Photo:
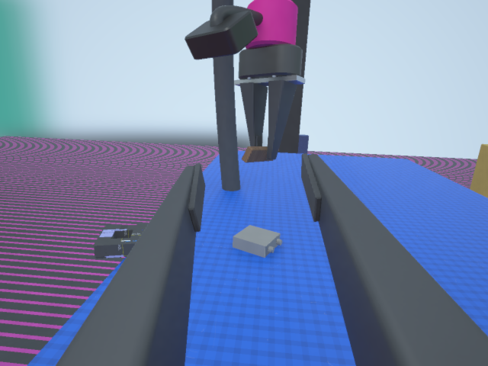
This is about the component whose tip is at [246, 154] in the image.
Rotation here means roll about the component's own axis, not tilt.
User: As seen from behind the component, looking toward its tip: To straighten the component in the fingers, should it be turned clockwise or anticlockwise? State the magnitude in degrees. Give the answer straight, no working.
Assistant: clockwise, 29°
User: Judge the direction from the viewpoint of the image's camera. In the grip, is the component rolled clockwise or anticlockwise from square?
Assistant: clockwise
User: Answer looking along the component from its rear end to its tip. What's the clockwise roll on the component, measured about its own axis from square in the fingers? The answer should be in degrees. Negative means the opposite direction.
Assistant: -29
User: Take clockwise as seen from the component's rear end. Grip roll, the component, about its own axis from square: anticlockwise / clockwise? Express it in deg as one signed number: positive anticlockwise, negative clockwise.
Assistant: 29
